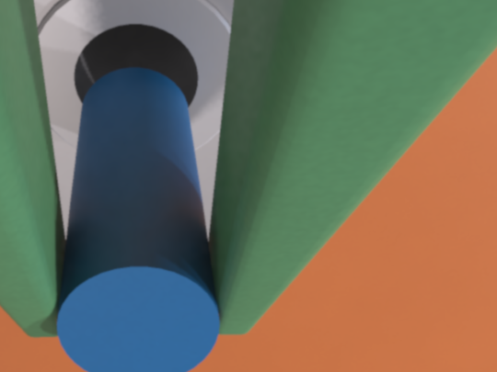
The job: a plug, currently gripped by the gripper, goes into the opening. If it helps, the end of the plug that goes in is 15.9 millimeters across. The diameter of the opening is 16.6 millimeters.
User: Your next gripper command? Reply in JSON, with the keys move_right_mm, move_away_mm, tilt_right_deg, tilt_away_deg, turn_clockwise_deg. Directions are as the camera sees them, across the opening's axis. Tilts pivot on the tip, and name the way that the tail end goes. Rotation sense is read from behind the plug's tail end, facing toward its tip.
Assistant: {"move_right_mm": 0.2, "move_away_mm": -4.4, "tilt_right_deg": 0, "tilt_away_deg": 3, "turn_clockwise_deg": 0}
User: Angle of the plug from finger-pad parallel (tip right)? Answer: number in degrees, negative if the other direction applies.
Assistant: 0
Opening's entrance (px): [136, 80]
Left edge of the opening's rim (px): [74, 79]
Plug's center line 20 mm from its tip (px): [136, 203]
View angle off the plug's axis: 31°
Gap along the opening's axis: 2 mm
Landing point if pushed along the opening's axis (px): [135, 108]
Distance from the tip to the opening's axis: 4 mm
